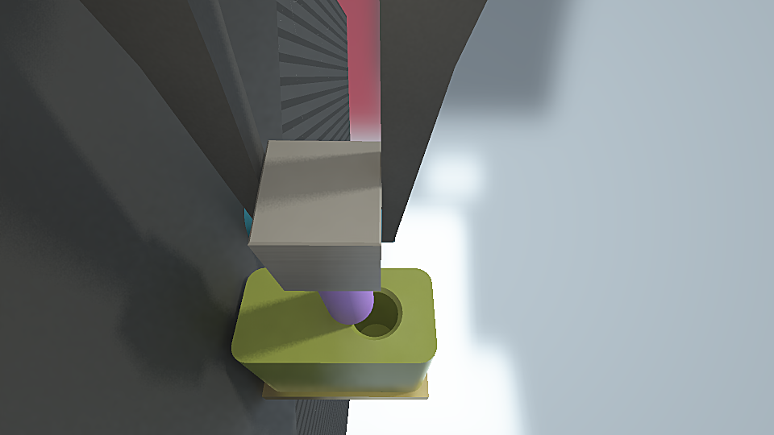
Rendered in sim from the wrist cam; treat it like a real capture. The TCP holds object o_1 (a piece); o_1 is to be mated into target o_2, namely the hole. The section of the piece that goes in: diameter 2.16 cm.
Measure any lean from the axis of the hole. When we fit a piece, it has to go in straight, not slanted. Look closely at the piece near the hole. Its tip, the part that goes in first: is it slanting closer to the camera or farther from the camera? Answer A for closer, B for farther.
B
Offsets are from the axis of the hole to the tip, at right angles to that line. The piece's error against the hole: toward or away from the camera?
Away
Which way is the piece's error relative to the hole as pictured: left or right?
Left
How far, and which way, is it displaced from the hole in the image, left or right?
10.6 mm left
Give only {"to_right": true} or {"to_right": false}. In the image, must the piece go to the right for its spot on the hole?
{"to_right": true}
